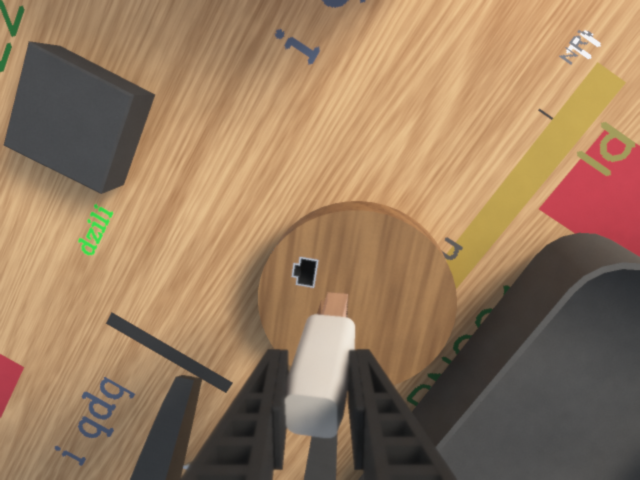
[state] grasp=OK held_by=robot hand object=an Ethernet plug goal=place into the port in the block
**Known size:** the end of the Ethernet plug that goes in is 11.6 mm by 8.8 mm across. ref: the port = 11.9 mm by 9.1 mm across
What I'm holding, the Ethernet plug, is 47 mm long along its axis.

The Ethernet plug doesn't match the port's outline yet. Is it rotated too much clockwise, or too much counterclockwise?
It's rotated too much counterclockwise.

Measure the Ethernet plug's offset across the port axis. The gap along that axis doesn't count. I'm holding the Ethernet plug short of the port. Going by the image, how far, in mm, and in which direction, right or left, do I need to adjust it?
14.1 mm, left

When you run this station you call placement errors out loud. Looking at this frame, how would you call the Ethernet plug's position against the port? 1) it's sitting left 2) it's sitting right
2

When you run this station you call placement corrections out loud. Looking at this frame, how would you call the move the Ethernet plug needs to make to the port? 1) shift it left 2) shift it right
1

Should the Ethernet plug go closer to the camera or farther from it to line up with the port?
Farther

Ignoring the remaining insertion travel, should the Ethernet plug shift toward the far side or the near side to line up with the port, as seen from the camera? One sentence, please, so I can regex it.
It should shift toward the far side.

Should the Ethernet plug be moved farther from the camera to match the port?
Yes

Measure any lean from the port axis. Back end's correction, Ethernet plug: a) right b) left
a

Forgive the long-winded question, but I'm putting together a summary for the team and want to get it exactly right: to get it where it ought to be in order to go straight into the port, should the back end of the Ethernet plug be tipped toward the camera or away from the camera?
Toward

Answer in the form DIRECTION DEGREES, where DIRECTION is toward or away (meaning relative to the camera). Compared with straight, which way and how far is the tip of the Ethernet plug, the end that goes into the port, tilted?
toward 9
